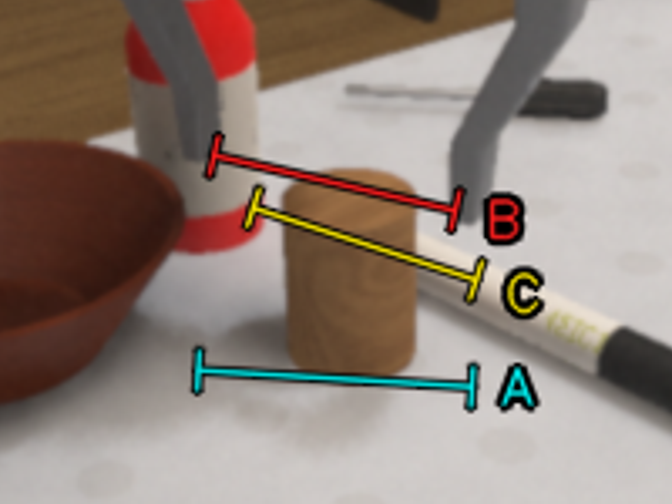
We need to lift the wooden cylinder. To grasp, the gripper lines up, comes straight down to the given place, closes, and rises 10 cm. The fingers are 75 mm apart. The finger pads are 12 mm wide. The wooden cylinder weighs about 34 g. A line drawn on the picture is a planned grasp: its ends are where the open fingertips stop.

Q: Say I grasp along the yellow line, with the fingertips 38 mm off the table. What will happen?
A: It's held firmly, and lifts cleanly.
